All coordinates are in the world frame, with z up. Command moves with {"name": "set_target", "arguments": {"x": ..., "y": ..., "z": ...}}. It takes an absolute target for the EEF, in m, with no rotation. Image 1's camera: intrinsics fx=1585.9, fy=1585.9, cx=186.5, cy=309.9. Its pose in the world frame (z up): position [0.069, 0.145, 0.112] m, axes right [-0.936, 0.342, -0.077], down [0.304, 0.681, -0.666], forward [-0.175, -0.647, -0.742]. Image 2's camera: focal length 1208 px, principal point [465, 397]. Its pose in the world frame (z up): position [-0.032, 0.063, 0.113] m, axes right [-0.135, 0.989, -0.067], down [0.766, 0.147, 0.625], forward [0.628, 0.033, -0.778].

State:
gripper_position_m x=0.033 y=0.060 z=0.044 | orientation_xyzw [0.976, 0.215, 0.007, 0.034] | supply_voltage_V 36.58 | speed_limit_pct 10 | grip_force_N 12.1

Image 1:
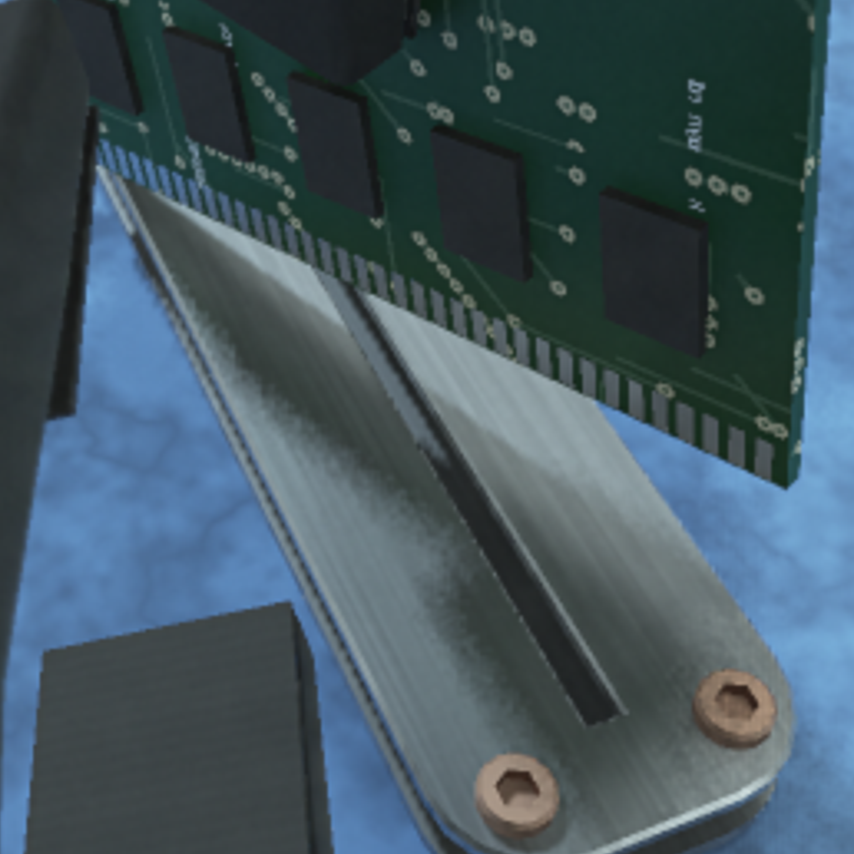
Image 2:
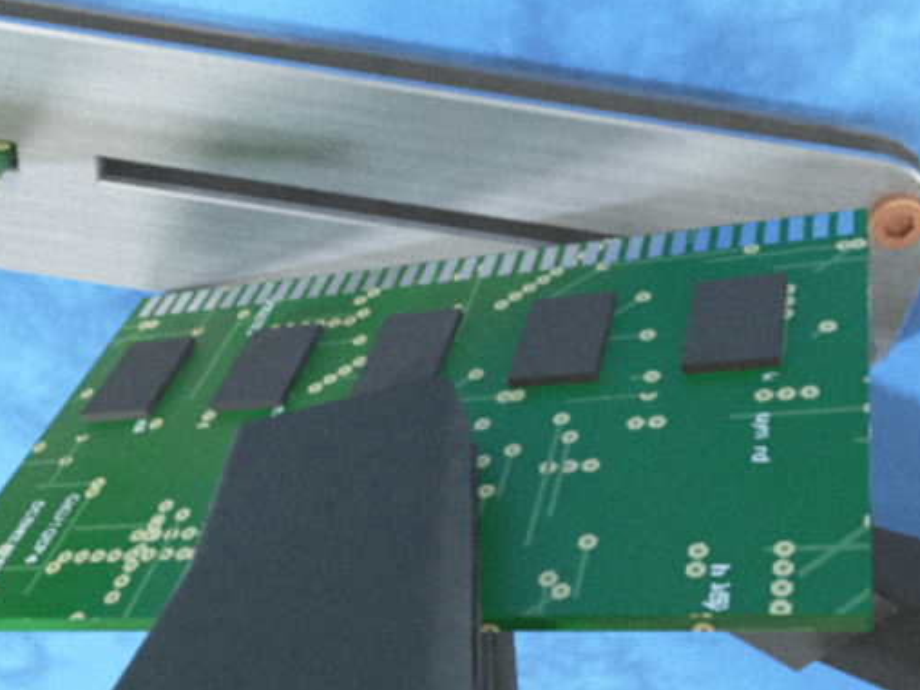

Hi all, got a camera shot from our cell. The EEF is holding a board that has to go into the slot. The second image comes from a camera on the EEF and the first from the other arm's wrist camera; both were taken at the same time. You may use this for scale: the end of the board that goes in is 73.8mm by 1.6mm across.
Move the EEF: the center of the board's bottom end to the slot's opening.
{"name": "set_target", "arguments": {"x": 0.033, "y": 0.060, "z": 0.037}}
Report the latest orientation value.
[0.976, 0.215, 0.007, 0.034]
